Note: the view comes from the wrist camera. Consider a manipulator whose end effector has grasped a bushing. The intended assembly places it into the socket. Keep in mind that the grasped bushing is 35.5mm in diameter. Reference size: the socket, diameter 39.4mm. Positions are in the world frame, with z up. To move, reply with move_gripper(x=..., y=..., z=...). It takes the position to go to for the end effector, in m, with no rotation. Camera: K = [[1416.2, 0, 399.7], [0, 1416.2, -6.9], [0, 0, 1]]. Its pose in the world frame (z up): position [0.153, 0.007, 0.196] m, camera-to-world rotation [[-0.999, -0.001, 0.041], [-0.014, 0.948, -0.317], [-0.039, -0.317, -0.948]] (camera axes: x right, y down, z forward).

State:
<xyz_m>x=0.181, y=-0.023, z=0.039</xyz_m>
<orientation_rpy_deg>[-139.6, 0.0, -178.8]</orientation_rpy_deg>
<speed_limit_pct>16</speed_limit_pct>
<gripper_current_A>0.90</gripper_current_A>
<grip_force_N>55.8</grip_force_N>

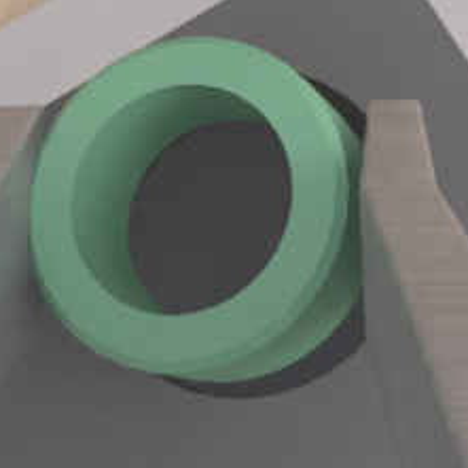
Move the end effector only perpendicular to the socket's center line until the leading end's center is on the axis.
move_gripper(x=0.180, y=-0.023, z=0.039)
